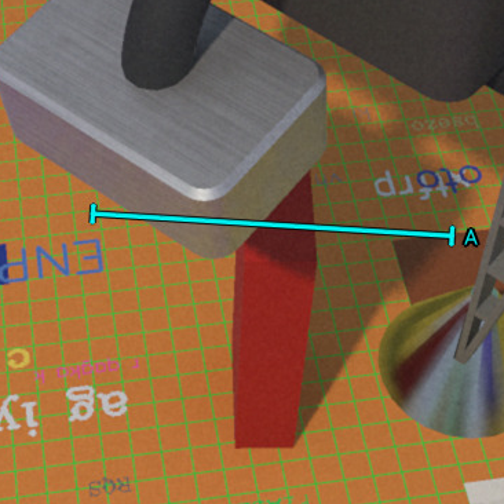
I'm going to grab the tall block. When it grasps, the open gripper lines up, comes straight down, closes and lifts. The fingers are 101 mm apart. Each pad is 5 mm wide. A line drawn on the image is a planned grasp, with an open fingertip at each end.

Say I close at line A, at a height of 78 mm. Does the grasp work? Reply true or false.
true
